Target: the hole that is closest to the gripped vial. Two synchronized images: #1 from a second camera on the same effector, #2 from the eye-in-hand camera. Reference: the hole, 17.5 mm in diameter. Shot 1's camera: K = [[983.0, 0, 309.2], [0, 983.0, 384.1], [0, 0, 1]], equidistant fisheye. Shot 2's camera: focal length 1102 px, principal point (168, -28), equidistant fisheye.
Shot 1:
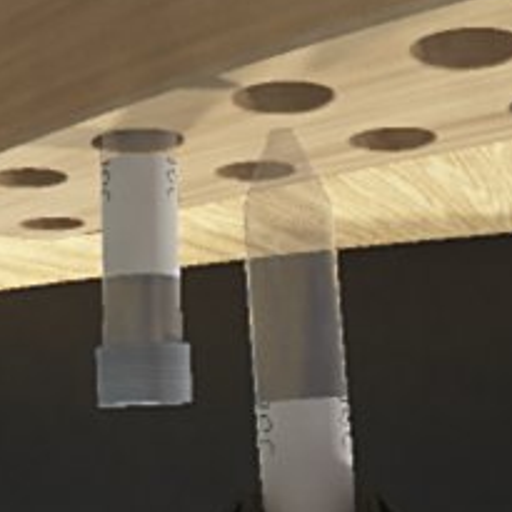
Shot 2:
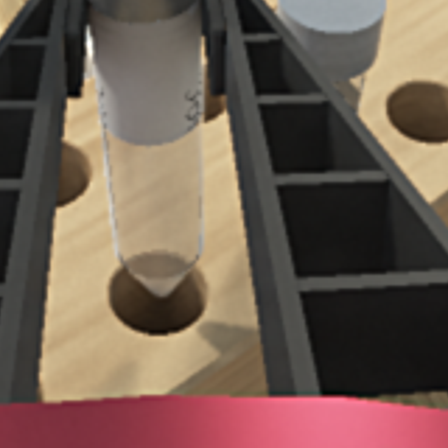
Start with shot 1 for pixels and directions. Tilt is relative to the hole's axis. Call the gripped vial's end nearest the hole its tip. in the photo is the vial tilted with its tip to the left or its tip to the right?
left

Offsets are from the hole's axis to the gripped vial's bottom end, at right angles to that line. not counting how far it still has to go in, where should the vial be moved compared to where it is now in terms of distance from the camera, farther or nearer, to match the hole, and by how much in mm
farther, 3 mm

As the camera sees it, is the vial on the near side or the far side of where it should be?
the near side

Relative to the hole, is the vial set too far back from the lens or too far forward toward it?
Too far forward toward the lens, 3 mm.
